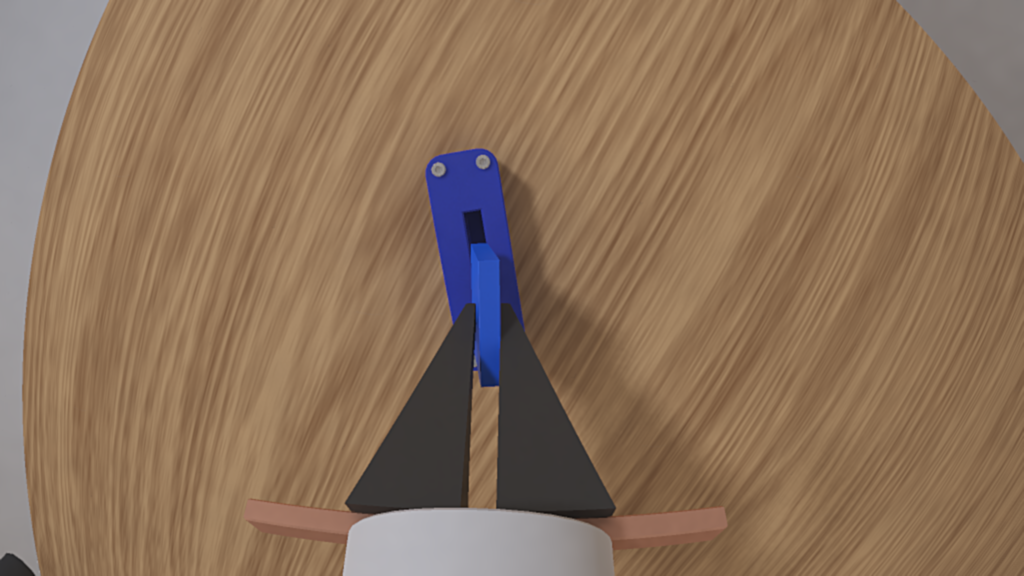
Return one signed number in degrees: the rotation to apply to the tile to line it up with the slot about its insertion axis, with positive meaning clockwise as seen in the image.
-9
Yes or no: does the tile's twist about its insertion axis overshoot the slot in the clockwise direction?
Yes
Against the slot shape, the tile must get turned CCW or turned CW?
CCW
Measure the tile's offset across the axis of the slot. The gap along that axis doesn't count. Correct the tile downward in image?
No
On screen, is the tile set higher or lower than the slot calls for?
lower
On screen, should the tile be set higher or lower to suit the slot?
higher
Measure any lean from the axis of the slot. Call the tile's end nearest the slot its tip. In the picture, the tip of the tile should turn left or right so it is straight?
right
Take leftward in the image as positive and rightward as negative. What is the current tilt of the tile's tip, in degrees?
5°
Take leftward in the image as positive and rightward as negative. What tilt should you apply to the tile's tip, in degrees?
-5°
